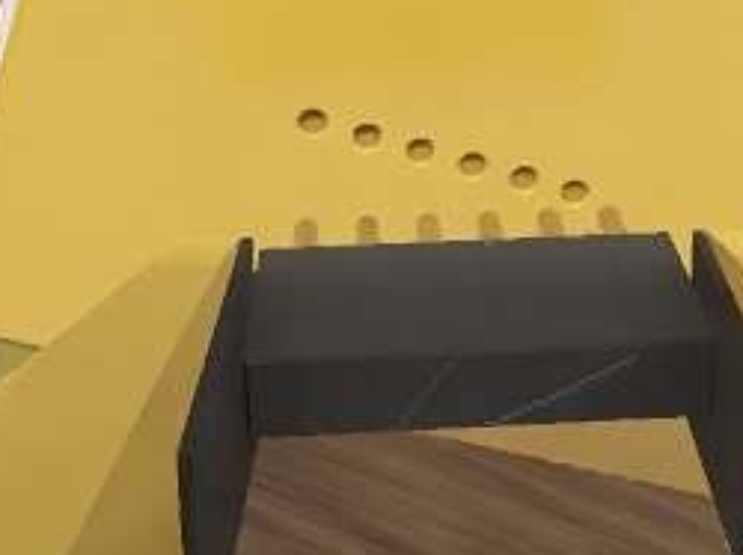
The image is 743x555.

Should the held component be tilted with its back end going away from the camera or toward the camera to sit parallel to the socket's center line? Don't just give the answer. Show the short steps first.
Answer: If it were straight, the held component would be seen about 34° from end-on
It's seen about 27° from end-on
Its back end leans 34 - 27 = 7° toward the camera, so its leading end points away from the camera
So: away
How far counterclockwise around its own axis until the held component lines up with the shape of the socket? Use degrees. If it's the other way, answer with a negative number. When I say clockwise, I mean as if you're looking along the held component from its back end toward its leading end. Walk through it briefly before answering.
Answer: Across its leading end, its midline runs from [297, 229] to [616, 216]
Matched to the socket, that would run from [305, 177] to [605, 266]
So it's rolled about 20° counterclockwise
So: -20
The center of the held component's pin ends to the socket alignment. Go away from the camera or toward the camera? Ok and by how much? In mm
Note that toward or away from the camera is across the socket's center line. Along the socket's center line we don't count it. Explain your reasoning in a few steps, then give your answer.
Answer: Leading end at [458, 222], socket at [446, 159]
Gap along the axis ≈ 10.2 mm
Pushed straight in, it lands at [447, 159]
Its miss has a component of 0.5 px away from the camera
Scale that way ≈ 9.5 px/mm
Offset = 0.5 / 9.5 = 0.1 mm
So: toward, 0.1 mm
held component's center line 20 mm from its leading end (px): [477, 354]
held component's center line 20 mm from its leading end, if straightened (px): [485, 382]
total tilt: 7°
